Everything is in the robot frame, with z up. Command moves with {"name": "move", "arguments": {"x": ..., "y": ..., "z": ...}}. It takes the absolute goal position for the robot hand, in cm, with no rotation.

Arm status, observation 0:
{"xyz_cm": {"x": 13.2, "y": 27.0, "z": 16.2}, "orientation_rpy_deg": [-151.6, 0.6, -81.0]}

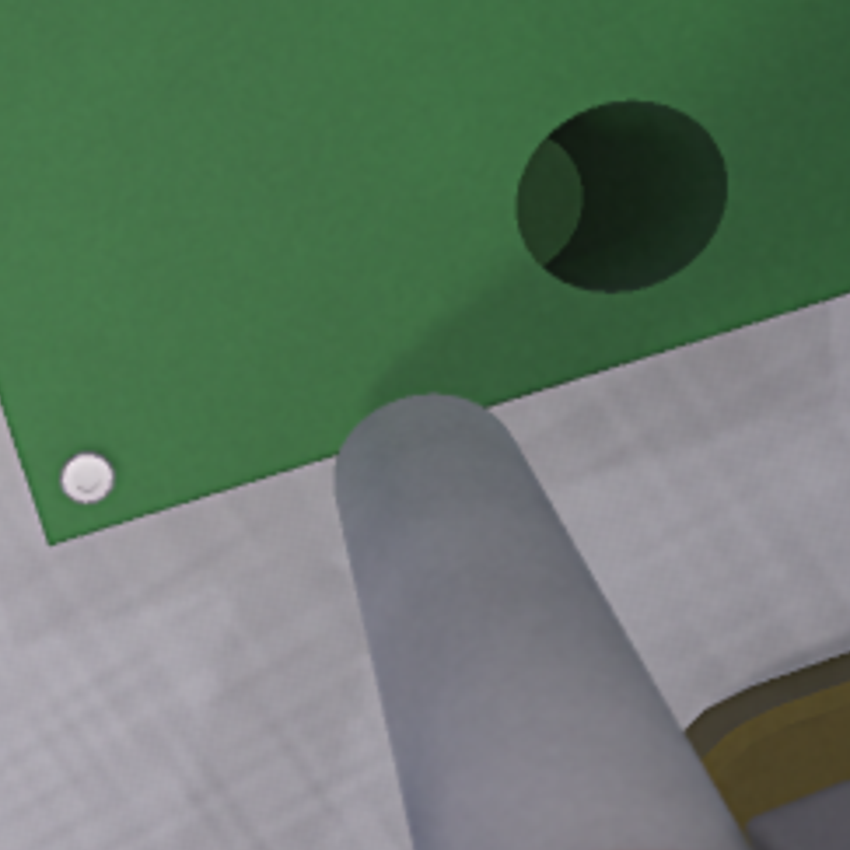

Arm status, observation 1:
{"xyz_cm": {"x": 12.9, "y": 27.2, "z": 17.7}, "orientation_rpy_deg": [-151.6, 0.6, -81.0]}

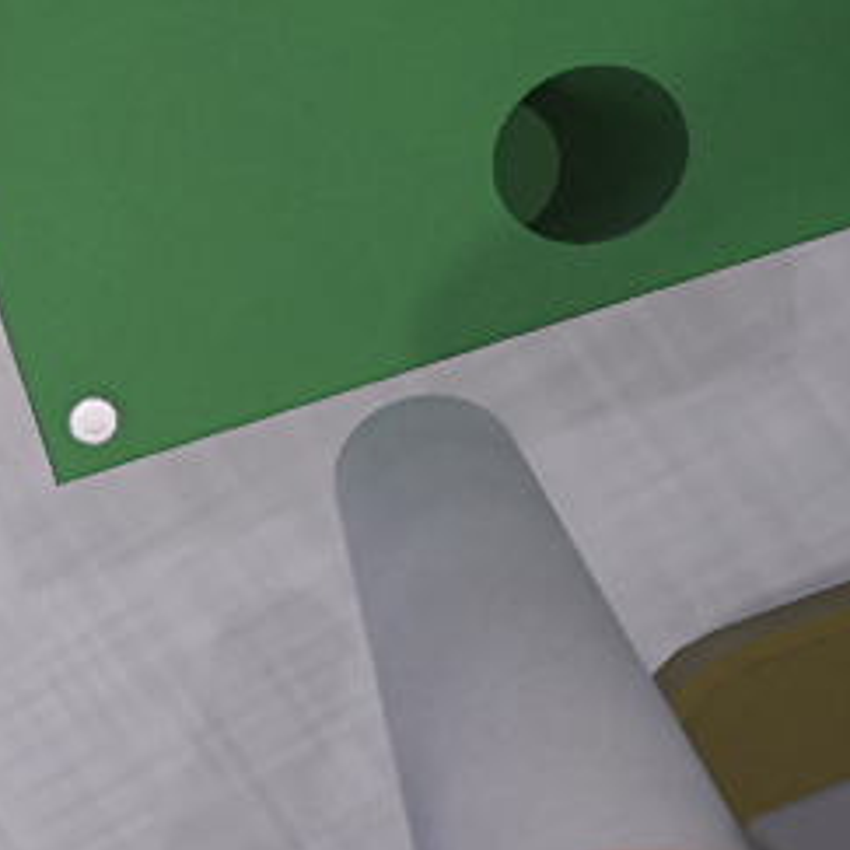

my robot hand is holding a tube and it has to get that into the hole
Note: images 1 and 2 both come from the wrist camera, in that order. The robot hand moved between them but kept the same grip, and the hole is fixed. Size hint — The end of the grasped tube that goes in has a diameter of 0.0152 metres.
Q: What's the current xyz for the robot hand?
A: {"x": 12.9, "y": 27.2, "z": 17.7}
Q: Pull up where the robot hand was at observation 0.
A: {"x": 13.2, "y": 27.0, "z": 16.2}
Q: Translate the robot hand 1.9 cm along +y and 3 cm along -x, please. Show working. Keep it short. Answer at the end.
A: Now at {"x": 12.9, "y": 27.2, "z": 17.7}
Move by {"x": -3.0, "y": 1.9, "z": 0.0}
x: 12.9 - 3.0 = 9.9
y: 27.2 + 1.9 = 29.1
z: 17.7 + 0.0 = 17.7
Answer: {"name": "move", "arguments": {"x": 9.9, "y": 29.1, "z": 17.7}}
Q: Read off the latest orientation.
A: [-151.6, 0.6, -81.0]
